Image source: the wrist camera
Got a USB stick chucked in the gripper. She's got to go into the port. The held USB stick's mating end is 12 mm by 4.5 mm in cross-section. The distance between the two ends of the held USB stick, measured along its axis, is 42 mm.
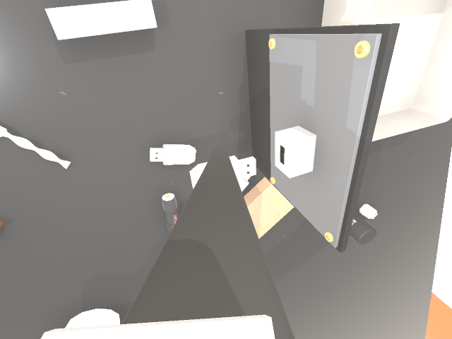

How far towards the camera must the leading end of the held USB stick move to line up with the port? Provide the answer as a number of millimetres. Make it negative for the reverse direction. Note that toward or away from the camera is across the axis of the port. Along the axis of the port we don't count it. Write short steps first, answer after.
Tip at (254, 165), port at (282, 155)
Gap along the axis ≈ 19.0 mm
Pushed straight in, it lands at (280, 158)
Its miss has a component of 3.0 px away from the camera
Scale that way ≈ 0.7 px/mm
Offset = 3.0 / 0.7 = 4.3 mm
=> 4.3
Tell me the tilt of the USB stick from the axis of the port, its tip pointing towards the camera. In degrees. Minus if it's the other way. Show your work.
If it were straight, the USB stick would be seen about 70° from end-on
It's seen about 69° from end-on
Its tail end leans 70 - 69 = 1° towards the camera, so its tip points away from the camera
=> -1
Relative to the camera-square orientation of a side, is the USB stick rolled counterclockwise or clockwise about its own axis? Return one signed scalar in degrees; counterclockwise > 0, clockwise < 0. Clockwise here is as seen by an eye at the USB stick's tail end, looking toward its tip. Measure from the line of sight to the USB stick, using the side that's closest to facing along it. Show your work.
Across its tip, its midline runs from (254, 157) to (254, 173)
Square to the camera, that would run from (252, 156) to (256, 174)
So it's rolled about 33° clockwise
=> -33
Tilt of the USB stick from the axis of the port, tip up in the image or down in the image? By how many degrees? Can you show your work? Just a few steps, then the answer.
Tip at (254, 165)
30 mm back along its center line: (211, 176)
If it were straight, that would be at (211, 178)
The difference has a component of 1.2 px up in the image
At about 1.59 px/mm, that's 1.2 / 1.59 = 0.8 mm
Its tail end leans asin(0.8 / 30) = 2° that way, so its tip points down in the image
=> 2° down
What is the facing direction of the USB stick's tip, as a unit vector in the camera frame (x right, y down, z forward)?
[0.94, -0.24, 0.24]
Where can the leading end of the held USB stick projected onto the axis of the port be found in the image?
(256, 162)
